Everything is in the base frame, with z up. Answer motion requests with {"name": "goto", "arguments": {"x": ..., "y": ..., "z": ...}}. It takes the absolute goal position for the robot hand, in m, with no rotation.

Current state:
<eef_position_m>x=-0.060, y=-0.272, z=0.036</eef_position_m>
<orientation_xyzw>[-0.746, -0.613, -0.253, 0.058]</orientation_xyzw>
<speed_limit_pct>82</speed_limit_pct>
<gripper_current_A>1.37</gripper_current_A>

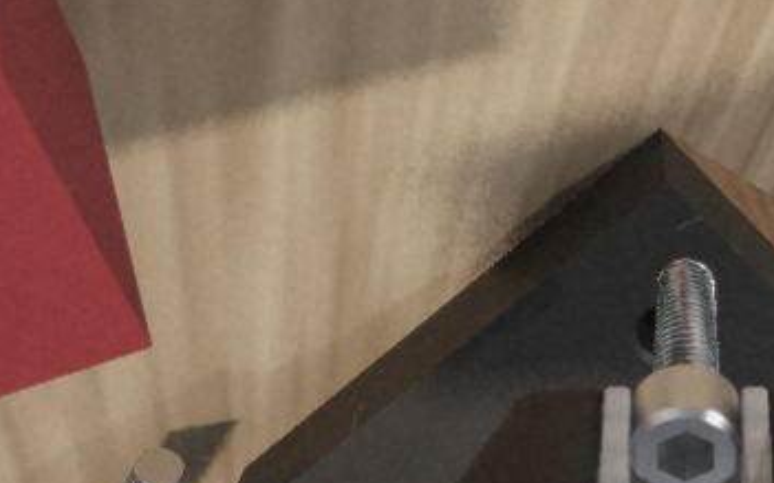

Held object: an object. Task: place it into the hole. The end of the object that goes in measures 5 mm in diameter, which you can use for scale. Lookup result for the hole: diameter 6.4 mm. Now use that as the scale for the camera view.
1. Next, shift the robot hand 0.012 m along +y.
{"name": "goto", "arguments": {"x": -0.060, "y": -0.260, "z": 0.036}}
